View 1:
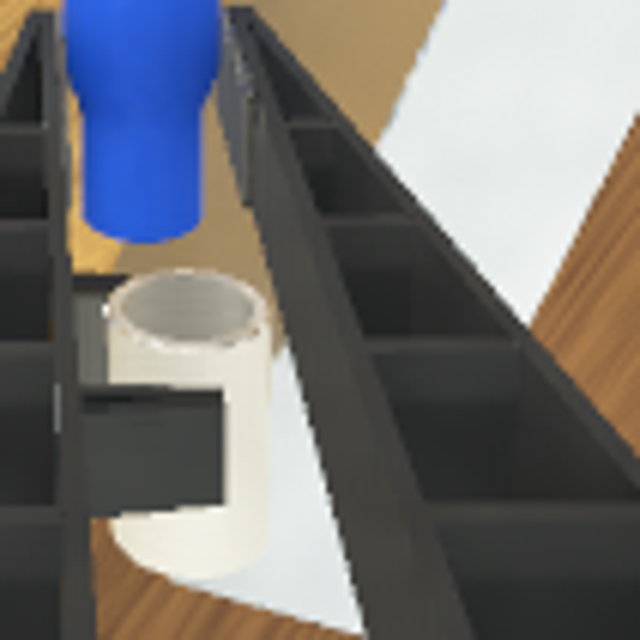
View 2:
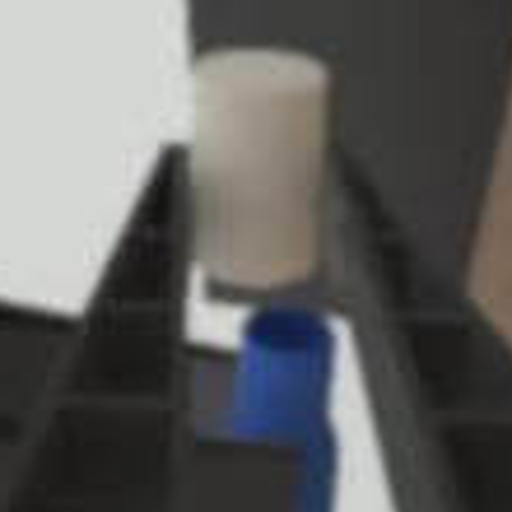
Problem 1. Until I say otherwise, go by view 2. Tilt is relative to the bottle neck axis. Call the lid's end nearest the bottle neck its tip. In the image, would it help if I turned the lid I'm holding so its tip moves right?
No
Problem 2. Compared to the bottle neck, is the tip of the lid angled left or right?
Right.
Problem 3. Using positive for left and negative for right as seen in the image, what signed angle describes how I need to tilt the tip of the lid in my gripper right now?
2°
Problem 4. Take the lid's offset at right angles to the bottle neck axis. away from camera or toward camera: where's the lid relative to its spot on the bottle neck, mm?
away from camera, 4.4 mm
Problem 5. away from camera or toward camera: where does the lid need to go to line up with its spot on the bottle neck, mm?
toward camera, 4.4 mm
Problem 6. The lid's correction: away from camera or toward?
Toward the camera.
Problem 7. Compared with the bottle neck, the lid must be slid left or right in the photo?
Right
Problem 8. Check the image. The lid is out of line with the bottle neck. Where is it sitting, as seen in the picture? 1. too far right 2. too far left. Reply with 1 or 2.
2
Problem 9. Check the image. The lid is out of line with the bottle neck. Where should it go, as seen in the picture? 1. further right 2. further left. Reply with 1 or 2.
1
